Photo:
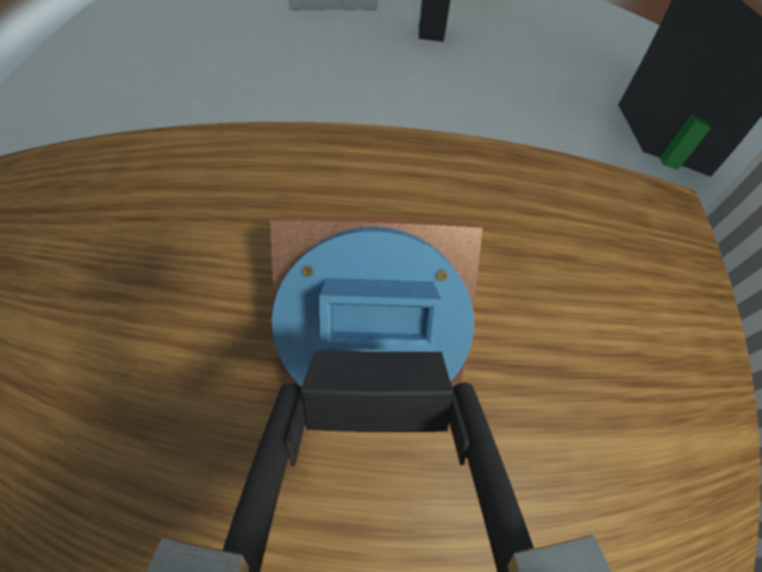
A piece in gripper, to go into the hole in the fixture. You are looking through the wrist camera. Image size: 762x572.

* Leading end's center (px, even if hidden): (378, 369)
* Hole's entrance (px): (379, 324)
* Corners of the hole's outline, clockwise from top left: (330, 306), (430, 309), (426, 341), (330, 338)
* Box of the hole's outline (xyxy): [330, 306, 430, 341]
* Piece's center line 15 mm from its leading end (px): (377, 391)
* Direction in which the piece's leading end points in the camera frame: [0.01, -0.31, 0.95]
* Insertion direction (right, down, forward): [-0.01, -0.33, 0.94]
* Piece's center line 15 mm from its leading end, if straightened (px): (378, 391)
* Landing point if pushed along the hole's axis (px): (377, 322)
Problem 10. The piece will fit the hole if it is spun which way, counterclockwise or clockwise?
clockwise
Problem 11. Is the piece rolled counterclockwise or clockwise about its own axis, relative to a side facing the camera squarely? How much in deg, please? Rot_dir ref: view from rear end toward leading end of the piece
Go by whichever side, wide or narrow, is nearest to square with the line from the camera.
2 degrees counterclockwise
